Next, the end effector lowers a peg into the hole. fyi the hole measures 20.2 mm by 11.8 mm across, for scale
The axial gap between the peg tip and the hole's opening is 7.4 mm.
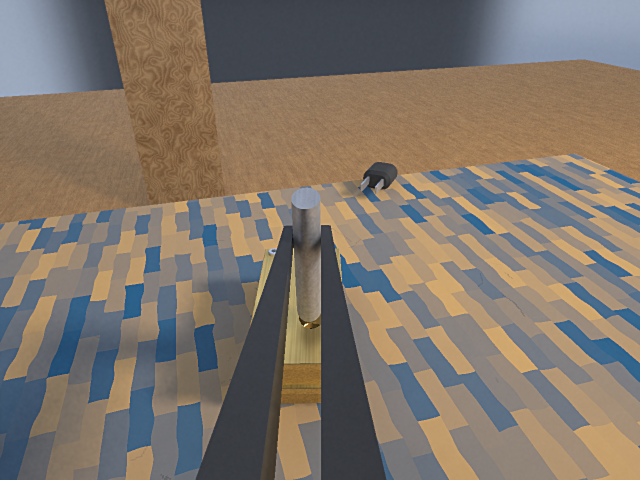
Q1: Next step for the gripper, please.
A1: Shift the peg 0.8 mm right and 4.6 mm away from the camera. Then slide it straight in.
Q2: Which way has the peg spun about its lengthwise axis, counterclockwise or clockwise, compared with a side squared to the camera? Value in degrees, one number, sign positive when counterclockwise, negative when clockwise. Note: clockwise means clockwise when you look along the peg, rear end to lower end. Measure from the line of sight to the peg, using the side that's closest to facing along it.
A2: -2
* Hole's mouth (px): (311, 313)
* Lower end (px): (309, 307)
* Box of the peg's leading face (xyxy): [296, 294, 321, 321]
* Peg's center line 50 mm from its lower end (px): (306, 206)
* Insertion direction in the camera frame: [0.01, 0.86, 0.50]
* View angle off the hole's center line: 51°
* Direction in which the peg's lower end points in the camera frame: [0.02, 0.86, 0.50]
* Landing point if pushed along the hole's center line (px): (309, 320)
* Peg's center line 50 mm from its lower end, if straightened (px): (306, 206)
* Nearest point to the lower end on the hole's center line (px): (311, 301)
